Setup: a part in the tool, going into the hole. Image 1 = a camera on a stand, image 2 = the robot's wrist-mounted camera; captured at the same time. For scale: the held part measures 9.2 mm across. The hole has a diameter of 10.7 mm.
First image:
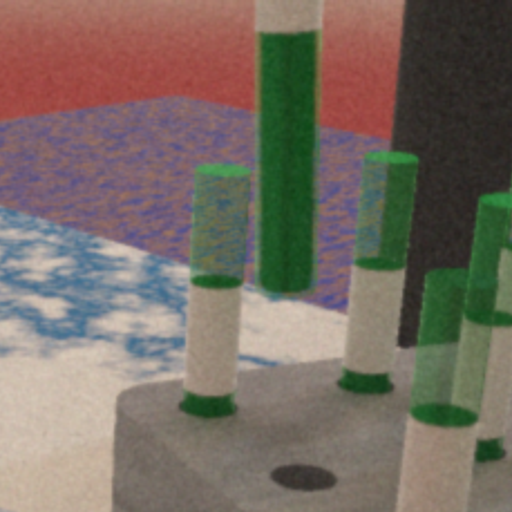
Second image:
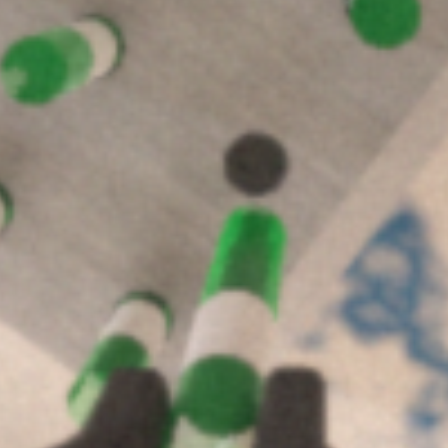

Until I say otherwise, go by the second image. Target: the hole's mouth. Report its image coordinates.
(255, 164)
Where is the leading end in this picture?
(253, 234)
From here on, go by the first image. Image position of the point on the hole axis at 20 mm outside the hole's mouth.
(315, 358)
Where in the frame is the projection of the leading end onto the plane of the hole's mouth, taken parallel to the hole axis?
(270, 473)
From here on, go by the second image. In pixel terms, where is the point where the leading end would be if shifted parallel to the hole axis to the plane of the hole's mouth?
(265, 195)
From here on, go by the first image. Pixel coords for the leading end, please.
(285, 292)
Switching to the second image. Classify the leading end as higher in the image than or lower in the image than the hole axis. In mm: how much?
lower, 5.1 mm
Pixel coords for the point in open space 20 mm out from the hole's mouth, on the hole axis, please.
(247, 186)
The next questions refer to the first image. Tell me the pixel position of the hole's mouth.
(303, 477)
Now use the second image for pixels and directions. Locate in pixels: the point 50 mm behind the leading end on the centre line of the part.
(227, 369)
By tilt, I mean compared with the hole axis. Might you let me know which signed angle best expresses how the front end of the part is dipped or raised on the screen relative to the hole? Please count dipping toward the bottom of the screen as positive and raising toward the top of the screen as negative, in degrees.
-4.3°
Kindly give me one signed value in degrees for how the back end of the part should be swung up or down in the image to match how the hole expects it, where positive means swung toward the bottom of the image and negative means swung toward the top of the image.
-4.3°
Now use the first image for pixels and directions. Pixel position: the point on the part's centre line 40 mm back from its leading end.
(288, 14)
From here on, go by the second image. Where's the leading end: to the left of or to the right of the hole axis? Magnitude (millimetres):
right, 1.6 mm
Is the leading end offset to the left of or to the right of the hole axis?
right
